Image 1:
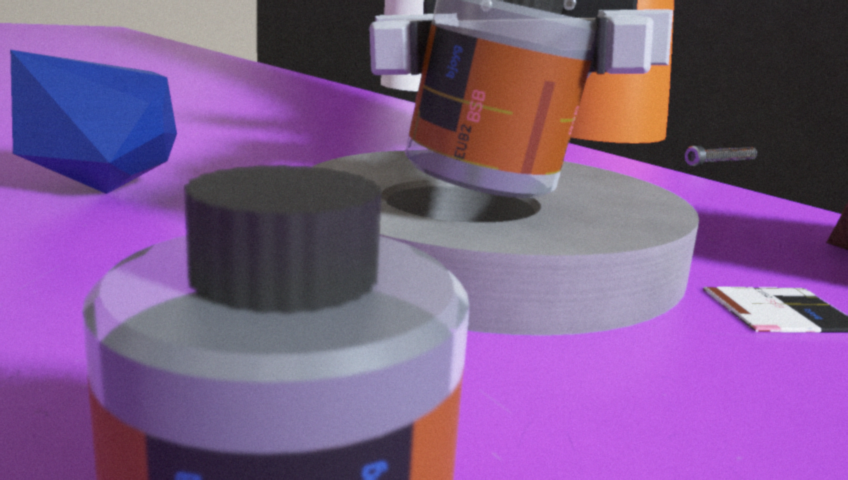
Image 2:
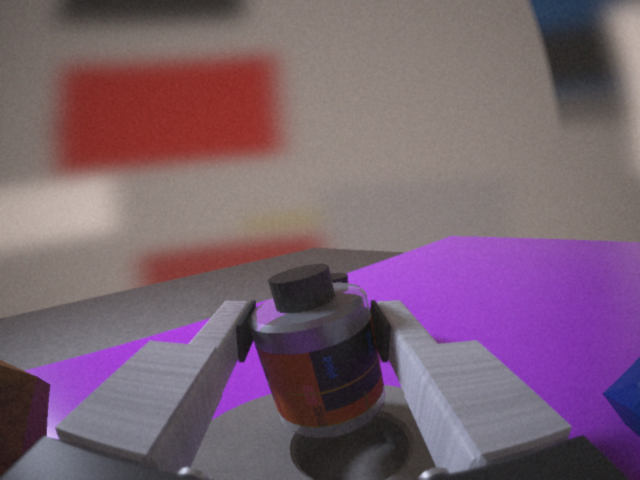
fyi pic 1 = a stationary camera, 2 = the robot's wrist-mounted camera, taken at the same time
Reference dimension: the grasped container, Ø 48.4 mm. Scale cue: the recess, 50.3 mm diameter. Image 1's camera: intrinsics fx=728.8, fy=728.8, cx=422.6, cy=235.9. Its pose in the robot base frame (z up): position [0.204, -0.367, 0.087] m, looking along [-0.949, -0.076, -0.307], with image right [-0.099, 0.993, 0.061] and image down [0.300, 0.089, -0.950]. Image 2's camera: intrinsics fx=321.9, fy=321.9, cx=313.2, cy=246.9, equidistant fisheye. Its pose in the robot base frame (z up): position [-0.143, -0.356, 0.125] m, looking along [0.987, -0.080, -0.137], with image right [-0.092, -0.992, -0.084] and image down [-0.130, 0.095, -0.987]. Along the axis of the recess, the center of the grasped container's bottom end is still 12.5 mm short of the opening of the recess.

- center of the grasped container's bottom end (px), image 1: [479, 173]
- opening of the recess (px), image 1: [460, 198]
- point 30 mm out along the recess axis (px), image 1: [467, 110]
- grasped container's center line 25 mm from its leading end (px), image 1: [498, 95]
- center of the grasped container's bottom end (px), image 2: [332, 404]
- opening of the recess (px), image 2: [351, 442]
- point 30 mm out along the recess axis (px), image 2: [349, 388]
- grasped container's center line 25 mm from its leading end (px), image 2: [320, 359]
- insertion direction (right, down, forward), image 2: [0.08, 0.99, 0.14]
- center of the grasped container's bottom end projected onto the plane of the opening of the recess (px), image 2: [334, 425]
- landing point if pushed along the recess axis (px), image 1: [475, 211]
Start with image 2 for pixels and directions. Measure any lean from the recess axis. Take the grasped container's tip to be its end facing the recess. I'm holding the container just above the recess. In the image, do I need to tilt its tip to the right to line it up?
No
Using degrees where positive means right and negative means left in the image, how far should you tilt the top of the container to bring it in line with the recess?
9°
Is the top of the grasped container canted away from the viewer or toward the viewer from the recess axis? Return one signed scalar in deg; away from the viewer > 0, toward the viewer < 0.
-1
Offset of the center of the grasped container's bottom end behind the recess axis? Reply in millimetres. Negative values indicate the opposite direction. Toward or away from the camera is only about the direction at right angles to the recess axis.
14
